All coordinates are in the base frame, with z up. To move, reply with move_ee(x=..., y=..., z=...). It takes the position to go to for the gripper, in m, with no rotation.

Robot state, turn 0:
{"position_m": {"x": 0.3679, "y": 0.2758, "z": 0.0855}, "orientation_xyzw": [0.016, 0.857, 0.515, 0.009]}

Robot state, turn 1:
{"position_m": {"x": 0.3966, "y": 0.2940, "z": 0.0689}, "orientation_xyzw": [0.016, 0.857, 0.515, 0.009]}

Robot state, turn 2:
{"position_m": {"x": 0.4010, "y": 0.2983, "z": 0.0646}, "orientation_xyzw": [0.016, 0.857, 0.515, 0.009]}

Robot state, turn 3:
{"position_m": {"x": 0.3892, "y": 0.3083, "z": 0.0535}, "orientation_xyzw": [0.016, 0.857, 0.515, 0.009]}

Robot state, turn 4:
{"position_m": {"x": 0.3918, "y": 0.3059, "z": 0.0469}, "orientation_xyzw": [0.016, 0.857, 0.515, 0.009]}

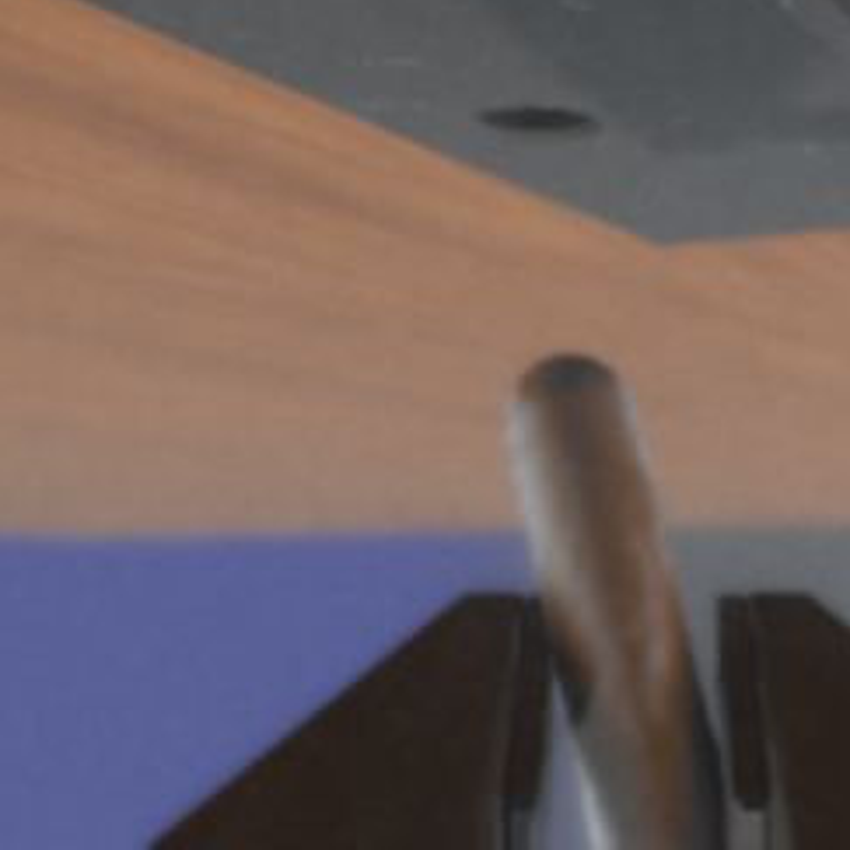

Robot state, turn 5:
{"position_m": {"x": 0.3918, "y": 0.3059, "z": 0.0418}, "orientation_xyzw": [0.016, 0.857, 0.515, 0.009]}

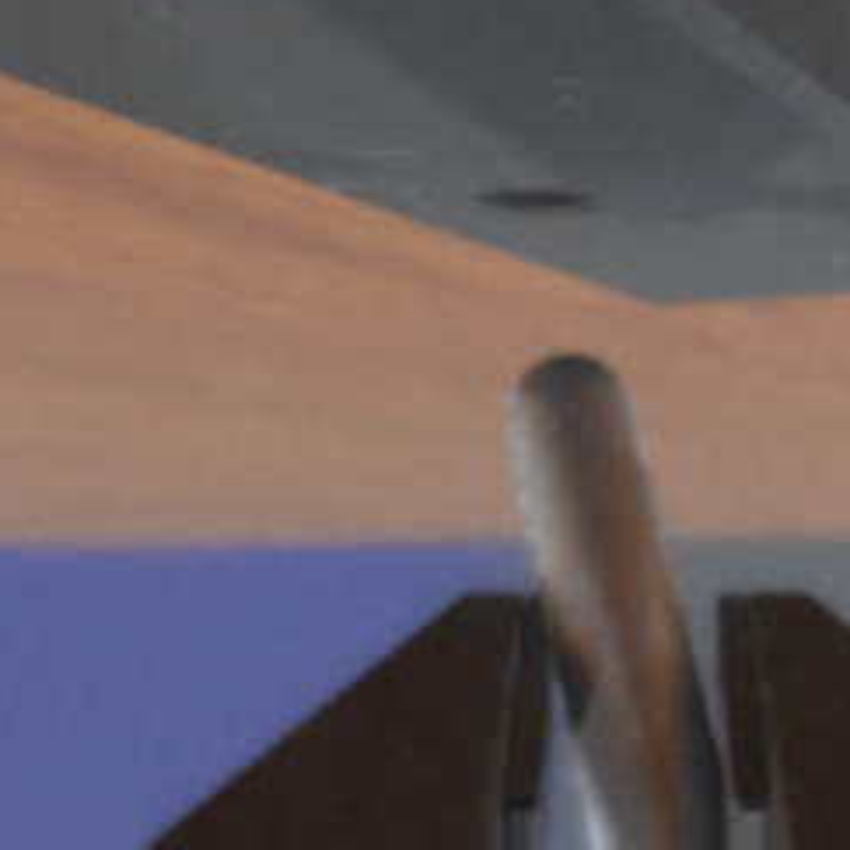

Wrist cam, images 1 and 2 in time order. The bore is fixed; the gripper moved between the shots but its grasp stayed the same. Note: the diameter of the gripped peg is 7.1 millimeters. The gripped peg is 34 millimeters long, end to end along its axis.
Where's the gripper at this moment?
{"x": 0.3918, "y": 0.3059, "z": 0.0418}
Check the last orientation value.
[0.016, 0.857, 0.515, 0.009]
